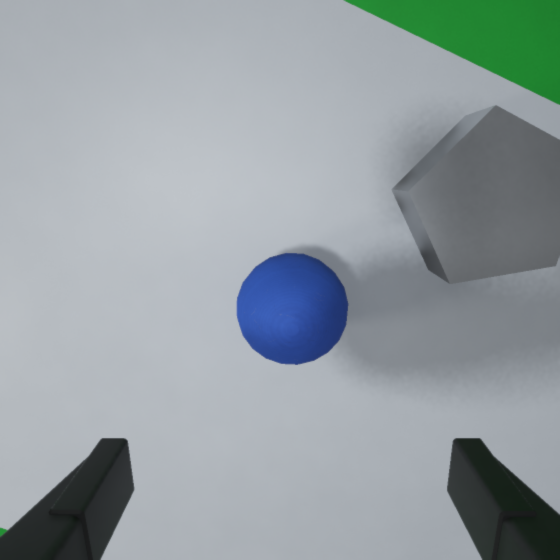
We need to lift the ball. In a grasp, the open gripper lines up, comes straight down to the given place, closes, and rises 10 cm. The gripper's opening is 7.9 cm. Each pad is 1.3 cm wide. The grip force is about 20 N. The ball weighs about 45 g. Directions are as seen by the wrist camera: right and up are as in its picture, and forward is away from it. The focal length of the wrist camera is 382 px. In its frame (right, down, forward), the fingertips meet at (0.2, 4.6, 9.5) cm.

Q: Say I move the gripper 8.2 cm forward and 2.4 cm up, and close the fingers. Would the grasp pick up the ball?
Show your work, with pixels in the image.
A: Open fingertips: (200, 328) and (370, 327)
Their height above the table: 3.2 cm
Way in: clear.
The fingers overlap it by 2.0 cm from their tips.
Width at the pads: 4.9 cm
Once gripped, the pads press on it about 10° from head-on.
Weight: about 45 g
Center of mass: (292, 308), 0.7 cm horizontally from the middle of where it's gripped
The pads can hold that.
Answer: Yes
